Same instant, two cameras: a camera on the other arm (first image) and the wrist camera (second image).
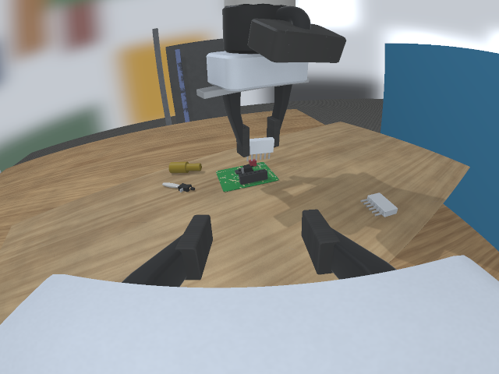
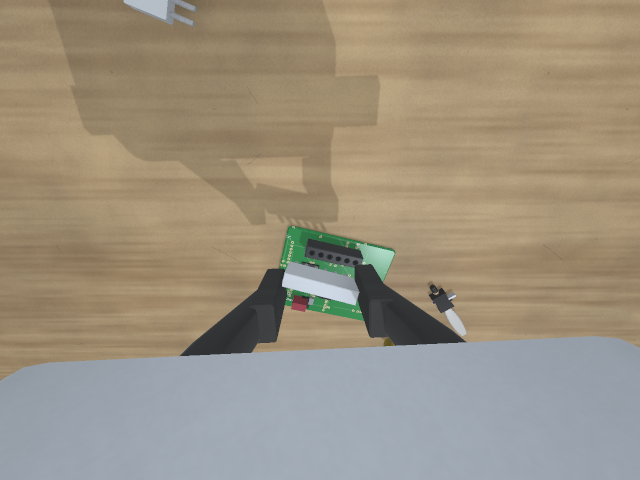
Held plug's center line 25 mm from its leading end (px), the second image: (320, 288)

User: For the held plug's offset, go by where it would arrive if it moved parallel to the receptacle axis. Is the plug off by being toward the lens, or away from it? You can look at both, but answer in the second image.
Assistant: Toward the lens, 2 mm.

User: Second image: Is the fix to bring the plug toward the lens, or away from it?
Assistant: Away from the lens, 2 mm.

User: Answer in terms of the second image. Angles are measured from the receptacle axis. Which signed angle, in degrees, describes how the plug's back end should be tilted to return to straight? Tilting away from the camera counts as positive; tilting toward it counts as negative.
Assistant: +13°
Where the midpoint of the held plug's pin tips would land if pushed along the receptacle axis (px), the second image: (320, 256)
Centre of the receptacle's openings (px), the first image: (252, 172)
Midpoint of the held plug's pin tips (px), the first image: (258, 159)
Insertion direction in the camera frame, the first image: [0.07, 0.87, 0.49]
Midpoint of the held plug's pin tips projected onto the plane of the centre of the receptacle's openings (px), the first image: (259, 171)

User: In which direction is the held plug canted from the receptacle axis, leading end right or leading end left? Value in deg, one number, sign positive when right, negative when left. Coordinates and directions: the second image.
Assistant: 0
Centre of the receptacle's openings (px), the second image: (334, 258)
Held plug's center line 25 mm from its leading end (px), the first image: (259, 140)
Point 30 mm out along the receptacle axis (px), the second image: (338, 289)
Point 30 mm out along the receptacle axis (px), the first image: (250, 148)

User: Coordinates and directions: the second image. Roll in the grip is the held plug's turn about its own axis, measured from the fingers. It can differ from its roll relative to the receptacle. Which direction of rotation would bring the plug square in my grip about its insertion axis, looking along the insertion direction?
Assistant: Counterclockwise

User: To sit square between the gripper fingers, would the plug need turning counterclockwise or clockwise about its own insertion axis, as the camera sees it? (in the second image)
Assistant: Counterclockwise
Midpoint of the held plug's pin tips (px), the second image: (320, 269)
